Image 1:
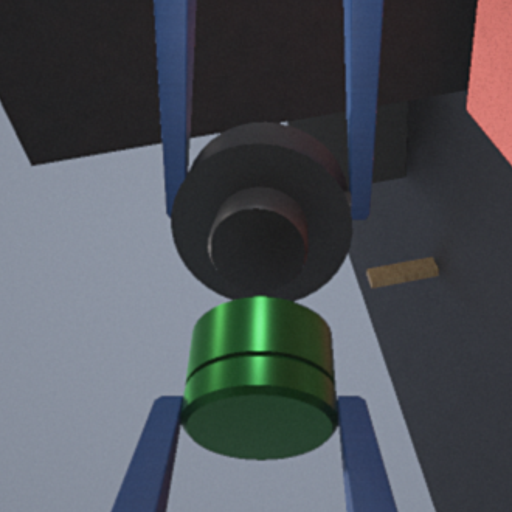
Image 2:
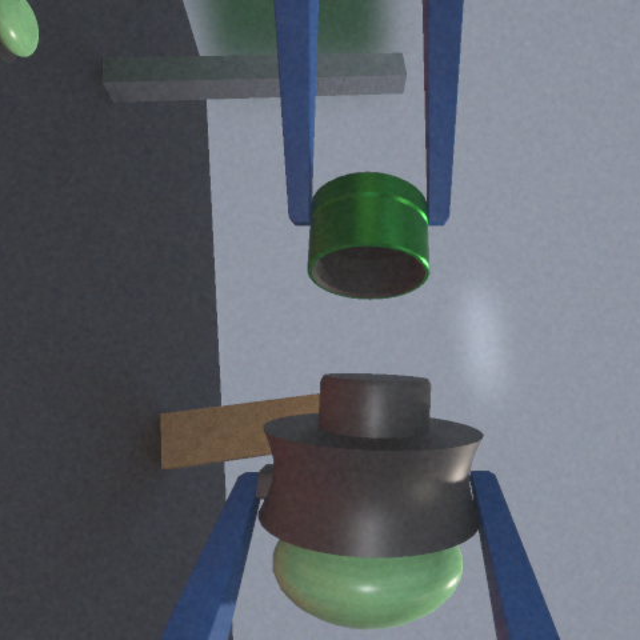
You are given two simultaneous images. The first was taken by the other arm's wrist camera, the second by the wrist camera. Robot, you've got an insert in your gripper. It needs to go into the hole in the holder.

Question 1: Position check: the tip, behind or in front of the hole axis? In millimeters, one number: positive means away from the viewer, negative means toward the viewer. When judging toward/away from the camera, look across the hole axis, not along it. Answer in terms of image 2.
0.7
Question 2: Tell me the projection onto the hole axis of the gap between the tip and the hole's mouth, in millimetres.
30.4
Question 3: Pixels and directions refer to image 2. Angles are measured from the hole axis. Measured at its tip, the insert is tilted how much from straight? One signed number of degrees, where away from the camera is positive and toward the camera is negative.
-19°
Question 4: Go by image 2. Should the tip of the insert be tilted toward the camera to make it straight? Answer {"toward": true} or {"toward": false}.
{"toward": false}
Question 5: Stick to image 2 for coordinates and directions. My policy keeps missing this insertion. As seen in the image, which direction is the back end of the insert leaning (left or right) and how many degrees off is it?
Left, 2 degrees
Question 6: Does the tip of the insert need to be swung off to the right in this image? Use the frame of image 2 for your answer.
No.
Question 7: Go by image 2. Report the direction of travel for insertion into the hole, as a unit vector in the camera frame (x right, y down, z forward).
[-0.01, -0.93, 0.37]
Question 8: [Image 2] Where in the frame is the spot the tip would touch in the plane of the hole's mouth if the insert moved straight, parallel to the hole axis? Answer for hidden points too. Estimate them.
(376, 276)
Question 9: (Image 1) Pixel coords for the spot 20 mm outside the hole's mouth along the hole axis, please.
(264, 277)
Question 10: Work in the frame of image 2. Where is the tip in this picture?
(376, 376)
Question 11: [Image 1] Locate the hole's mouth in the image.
(262, 338)
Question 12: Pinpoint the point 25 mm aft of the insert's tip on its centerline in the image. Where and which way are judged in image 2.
(372, 470)
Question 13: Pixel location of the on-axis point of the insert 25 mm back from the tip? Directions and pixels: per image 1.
(263, 214)
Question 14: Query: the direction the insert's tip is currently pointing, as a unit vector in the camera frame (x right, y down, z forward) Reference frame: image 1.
[-0.05, 0.42, -0.91]
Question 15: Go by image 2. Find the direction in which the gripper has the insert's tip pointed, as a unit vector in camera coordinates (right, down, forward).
[0.04, -1.00, 0.06]
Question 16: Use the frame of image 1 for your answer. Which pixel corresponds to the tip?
(257, 251)
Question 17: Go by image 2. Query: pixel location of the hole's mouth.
(368, 275)
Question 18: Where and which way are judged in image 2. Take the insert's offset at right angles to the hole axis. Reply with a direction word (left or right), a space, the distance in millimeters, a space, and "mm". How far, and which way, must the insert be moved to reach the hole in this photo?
left 2.3 mm
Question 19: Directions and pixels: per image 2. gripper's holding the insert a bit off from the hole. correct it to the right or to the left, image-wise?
to the left
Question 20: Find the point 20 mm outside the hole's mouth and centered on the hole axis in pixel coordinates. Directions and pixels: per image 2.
(368, 339)
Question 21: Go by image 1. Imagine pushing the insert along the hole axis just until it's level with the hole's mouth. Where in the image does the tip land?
(253, 340)
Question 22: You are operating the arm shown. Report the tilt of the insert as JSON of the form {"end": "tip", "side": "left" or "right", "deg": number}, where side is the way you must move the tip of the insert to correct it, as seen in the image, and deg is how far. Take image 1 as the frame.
{"end": "tip", "side": "right", "deg": 4}
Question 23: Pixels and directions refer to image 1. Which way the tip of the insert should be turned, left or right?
It should be turned to the right.
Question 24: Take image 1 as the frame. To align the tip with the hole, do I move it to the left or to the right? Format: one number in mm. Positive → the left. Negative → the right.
-2.2
